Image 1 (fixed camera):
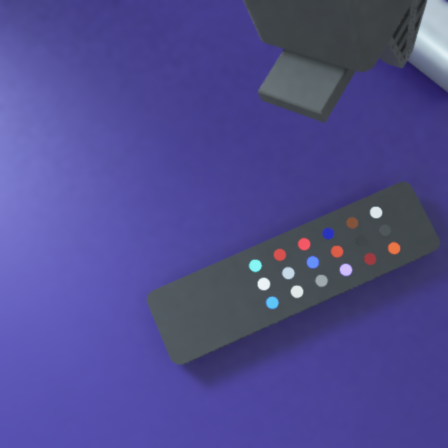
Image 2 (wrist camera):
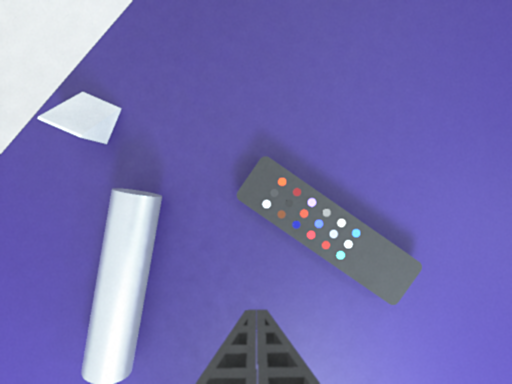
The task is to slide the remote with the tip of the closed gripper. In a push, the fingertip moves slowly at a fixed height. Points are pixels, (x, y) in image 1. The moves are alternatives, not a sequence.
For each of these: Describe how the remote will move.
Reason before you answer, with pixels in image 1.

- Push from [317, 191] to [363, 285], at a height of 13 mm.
Center of mass: [292, 272]
Looking along the push, its line passes 35 mm left of the center of mass.
Pushing on the left turns it clockwise.
Answer: It slides, and turns clockwise by about 30° (seen from above).

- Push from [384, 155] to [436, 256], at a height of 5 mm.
Center of mass: [292, 272]
Looking along the push, its line passes 86 mm left of the center of mass.
Pushing on the left turns it clockwise.
Answer: It slides, and turns clockwise by about 25° (seen from above).

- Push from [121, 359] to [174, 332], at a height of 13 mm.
Center of mass: [292, 272]
The line of the push goes through the center of mass.
That leaves almost no lever to turn it.
Answer: It slides along with almost no turn.

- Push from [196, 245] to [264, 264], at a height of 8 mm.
Center of mass: [292, 272]
The line of the push goes through the center of mass.
The fingertip meets that side 50° from head-on, so it slides along it, and the force ends up right of the center of mass.
That turns it counterclockwise.
Answer: It slides, and turns counterclockwise by about 10° (seen from above).

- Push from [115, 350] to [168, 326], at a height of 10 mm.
Center of mass: [292, 272]
Looking along the push, its line passes 1 mm left of the center of mass.
That leaves almost no lever to turn it.
Answer: It slides along with almost no turn.
